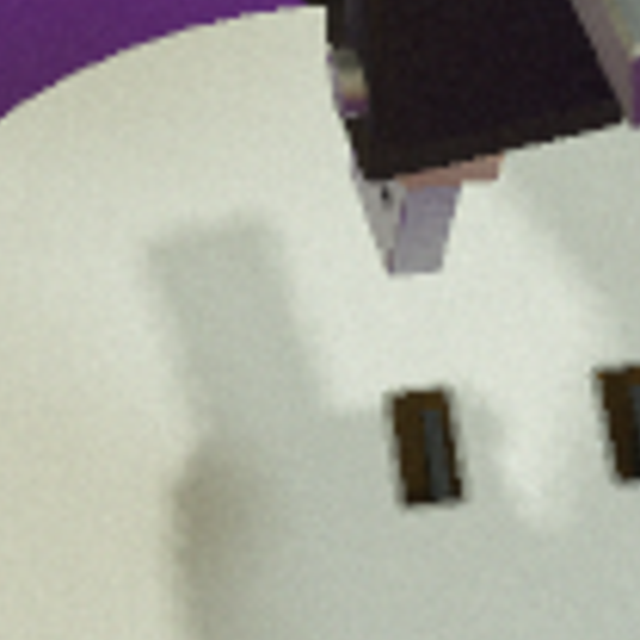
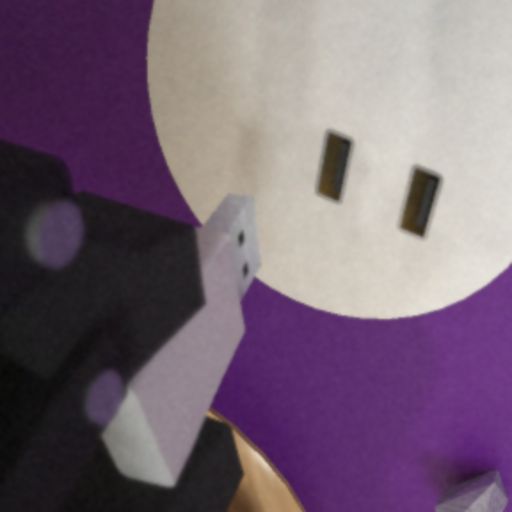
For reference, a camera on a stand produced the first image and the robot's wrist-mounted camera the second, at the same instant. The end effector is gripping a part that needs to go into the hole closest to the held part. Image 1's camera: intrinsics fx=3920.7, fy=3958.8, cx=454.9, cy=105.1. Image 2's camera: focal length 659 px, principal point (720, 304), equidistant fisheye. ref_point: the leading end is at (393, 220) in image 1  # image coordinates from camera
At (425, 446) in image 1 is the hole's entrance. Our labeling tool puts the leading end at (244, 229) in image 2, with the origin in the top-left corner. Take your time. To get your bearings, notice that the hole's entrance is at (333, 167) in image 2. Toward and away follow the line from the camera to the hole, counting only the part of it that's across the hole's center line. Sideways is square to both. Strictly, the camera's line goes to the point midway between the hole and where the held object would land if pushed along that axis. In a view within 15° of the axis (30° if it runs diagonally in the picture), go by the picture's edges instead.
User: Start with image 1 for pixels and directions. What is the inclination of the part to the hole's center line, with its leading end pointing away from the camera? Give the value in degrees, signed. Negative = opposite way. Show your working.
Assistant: If it were straight, the part would be seen about 46° from end-on
It's seen about 45° from end-on
Its tail end leans 46 - 45 = 1° toward the camera, so its leading end points away from the camera
So: 1
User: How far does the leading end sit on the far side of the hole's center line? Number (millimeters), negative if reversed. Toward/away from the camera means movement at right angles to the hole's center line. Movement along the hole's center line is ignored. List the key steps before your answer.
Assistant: Image 1: leading end at (393, 220), hole at (425, 446)
Image 2: leading end at (244, 229), hole at (333, 167)
Let g be the gap along the axis, d the offset away from image 1's camera, and s the offset to the right in image 1
s ≈ -1.4 mm
In image 1 it looks 17.5 mm out along the axis: 0.67 g + 0.74 d = 17.5
In image 2 it looks 16.2 mm out along the axis: 0.61 g - 0.66 d - 0.44 s = 16.2
Solving: g = 25.8 mm, d = 0.3 mm
So: 0.3
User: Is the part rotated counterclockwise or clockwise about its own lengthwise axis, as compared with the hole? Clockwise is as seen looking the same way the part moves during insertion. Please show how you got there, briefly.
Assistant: Across its leading end, its midline runs from (366, 223) to (421, 218)
Matched to the hole, that would run from (365, 219) to (422, 221)
So it's rolled about 9° counterclockwise
So: counterclockwise
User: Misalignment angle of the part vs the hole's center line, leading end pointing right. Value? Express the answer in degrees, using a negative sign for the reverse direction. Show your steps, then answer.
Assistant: Leading end at (393, 220)
10 mm back along its center line: (415, 129)
If it were straight, that would be at (387, 126)
The difference has a component of 27.2 px right
At about 13.12 px/mm, that's 27.2 / 13.12 = 2.1 mm
Its tail end leans asin(2.1 / 10) = 12° that way, so its leading end points left
So: -12
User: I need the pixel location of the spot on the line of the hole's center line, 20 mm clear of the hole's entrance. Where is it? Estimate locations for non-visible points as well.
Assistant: (414, 274)
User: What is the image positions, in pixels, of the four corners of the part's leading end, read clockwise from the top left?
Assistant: (346, 167), (401, 163), (442, 274), (386, 279)
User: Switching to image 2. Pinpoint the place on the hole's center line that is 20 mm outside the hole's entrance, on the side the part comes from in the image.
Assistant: (272, 216)
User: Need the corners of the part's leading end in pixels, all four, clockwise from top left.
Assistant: (227, 192), (254, 195), (261, 265), (236, 261)
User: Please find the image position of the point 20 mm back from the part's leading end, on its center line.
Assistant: (187, 320)
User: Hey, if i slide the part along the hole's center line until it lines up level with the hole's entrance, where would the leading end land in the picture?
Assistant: (327, 163)
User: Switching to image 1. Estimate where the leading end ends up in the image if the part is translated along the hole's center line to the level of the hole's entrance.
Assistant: (408, 446)
